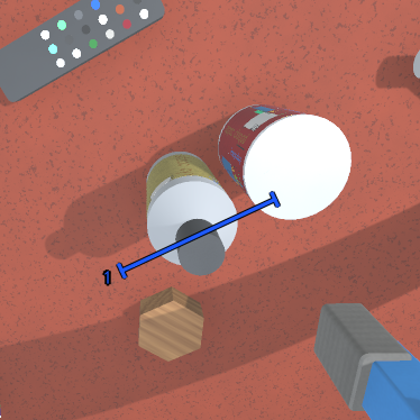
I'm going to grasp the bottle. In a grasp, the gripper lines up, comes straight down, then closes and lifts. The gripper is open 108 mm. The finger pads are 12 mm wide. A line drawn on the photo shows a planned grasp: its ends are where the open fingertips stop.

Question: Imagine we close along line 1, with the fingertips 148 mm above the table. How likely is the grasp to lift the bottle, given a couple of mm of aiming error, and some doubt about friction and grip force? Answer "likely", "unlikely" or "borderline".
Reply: likely
